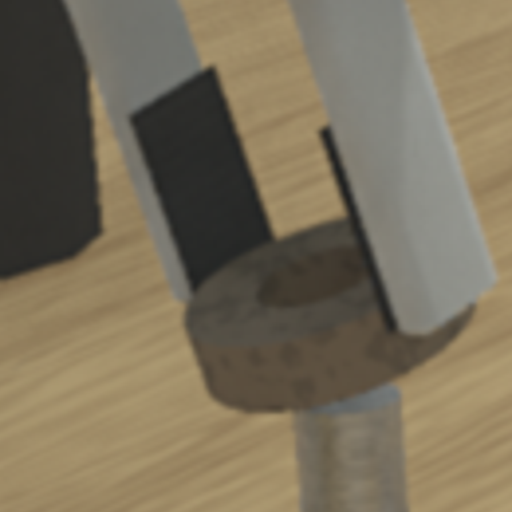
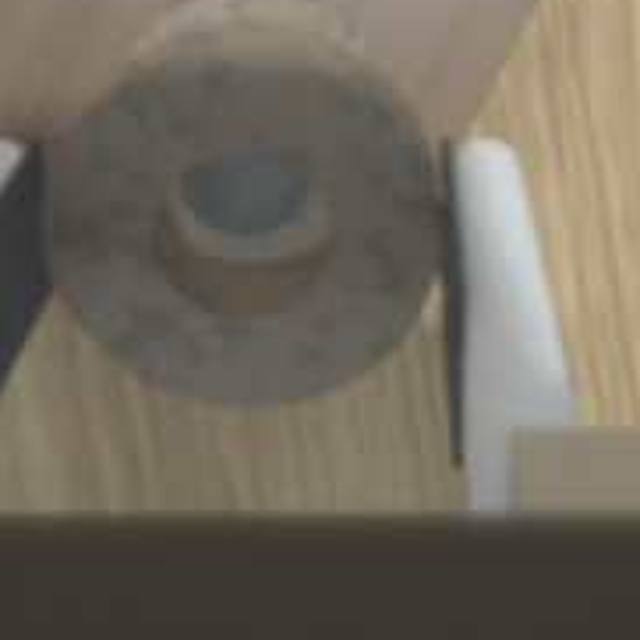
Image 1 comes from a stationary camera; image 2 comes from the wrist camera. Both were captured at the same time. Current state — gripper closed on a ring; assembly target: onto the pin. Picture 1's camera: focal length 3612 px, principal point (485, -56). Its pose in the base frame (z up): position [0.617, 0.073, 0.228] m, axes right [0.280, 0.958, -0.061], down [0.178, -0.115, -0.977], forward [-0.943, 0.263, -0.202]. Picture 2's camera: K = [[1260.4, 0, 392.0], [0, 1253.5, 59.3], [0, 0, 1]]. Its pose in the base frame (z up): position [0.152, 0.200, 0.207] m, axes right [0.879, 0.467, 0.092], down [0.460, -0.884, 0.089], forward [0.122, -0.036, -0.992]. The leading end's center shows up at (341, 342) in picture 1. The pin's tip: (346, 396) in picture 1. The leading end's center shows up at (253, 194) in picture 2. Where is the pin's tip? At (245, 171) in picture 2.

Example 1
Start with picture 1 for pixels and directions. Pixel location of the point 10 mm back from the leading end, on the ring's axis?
(318, 277)
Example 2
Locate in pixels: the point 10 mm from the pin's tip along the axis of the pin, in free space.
(341, 325)
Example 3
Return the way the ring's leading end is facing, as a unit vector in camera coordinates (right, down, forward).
[0.29, 0.91, 0.29]
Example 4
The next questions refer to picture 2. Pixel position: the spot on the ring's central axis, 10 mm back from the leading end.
(242, 238)
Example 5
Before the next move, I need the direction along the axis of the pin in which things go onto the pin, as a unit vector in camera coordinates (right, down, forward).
[-0.09, -0.09, 0.99]
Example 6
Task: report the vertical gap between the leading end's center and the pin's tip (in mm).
8 mm
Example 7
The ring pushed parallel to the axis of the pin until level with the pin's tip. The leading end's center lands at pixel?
(254, 180)
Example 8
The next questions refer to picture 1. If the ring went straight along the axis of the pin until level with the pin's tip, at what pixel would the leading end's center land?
(345, 399)
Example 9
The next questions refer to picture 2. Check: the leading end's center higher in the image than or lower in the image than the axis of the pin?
Lower
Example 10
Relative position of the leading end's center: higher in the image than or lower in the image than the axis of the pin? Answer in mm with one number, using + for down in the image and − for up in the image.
+1
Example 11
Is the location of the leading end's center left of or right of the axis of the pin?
Right
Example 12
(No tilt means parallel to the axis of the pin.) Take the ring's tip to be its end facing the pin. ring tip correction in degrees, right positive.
-5
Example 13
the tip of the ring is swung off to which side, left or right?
right
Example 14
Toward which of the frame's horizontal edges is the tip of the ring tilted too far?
Toward the top edge
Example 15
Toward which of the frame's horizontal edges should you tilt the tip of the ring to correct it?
Toward the bottom edge
